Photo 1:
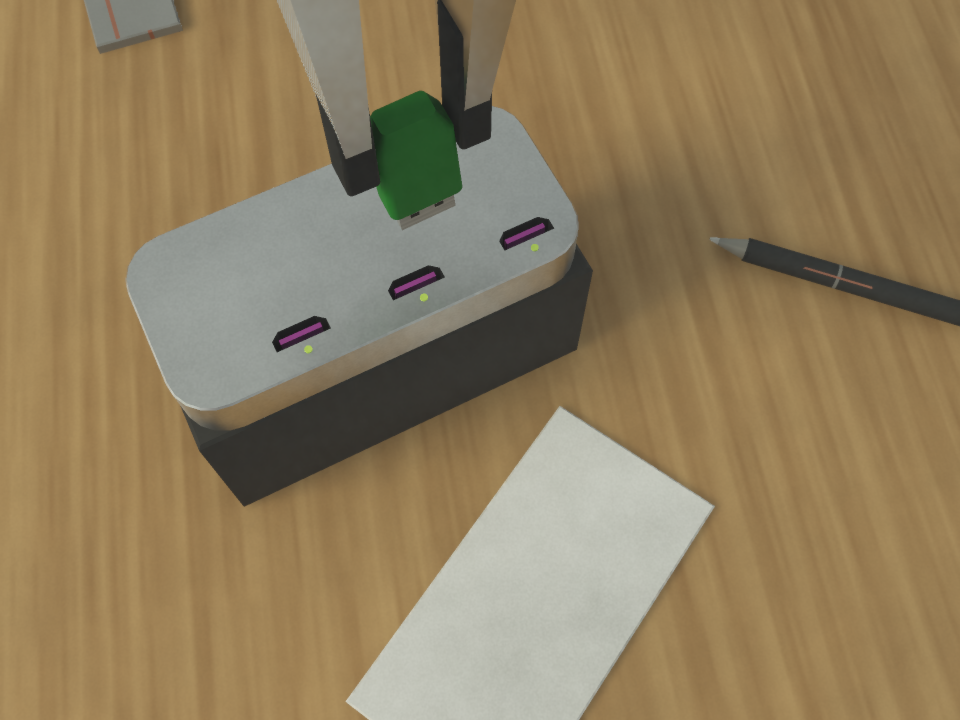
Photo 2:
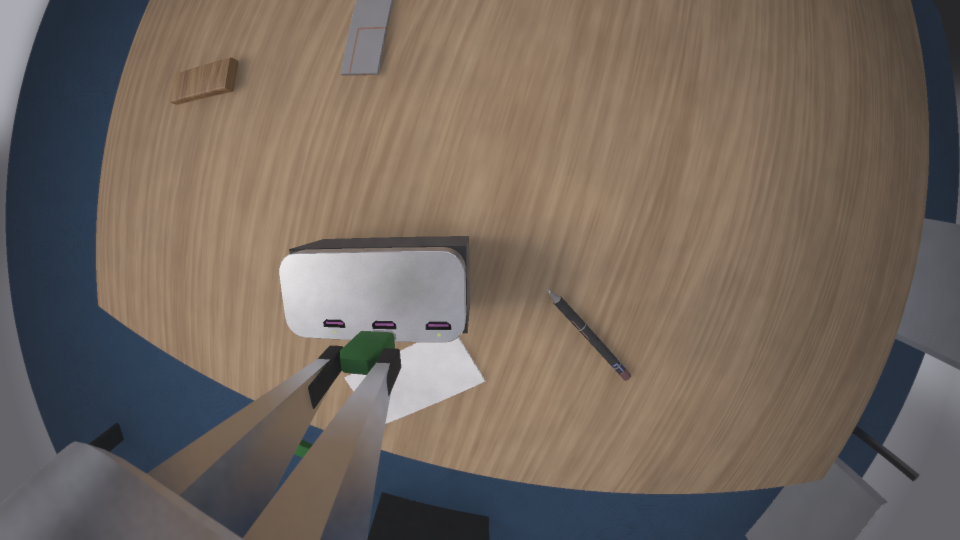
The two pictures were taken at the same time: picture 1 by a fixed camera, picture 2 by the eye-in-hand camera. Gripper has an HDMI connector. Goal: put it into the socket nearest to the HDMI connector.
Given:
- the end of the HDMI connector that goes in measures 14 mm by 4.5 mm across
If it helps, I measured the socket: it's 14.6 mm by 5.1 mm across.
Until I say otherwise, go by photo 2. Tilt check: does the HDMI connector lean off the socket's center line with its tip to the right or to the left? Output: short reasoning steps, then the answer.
Tip at [383, 334]
30 mm back along its center line: [361, 358]
If it were straight, that would be at [365, 359]
The difference has a component of 3.9 px to the left
At about 2.17 px/mm, that's 3.9 / 2.17 = 1.8 mm
Its tail end leans asin(1.8 / 30) = 3° that way, so its tip points to the right
So: Right
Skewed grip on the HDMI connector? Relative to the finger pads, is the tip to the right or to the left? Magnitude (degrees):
Right, 3°
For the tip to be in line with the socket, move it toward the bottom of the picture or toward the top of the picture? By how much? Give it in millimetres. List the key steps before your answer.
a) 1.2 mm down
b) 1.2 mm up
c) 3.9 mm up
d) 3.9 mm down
Tip at [383, 334], socket at [384, 325]
Gap along the axis ≈ 23.5 mm
Pushed straight in, it lands at [393, 318]
Its miss has a component of 6.4 px toward the top of the picture
Scale that way ≈ 1.65 px/mm
Offset = 6.4 / 1.65 = 3.9 mm
So: d
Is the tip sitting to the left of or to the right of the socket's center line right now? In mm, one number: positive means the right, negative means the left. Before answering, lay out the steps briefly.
Tip at [383, 334], socket at [384, 325]
Gap along the axis ≈ 23.5 mm
Pushed straight in, it lands at [393, 318]
Its miss has a component of 10.1 px to the right
Scale that way ≈ 1.68 px/mm
Offset = 10.1 / 1.68 = 6.0 mm
So: 6.0
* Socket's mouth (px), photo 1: [414, 280]
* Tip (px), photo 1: [425, 211]
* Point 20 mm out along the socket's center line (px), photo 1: [409, 241]
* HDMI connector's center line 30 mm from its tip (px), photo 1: [408, 137]
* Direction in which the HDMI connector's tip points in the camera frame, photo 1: [0.06, 0.38, 0.92]
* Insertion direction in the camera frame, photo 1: [0.00, 0.39, 0.92]
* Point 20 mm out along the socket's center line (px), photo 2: [374, 338]
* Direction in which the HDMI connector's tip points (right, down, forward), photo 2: [0.06, -0.18, 0.98]
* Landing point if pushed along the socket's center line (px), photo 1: [429, 259]
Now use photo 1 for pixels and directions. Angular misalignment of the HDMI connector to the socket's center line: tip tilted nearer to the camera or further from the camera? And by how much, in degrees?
0°
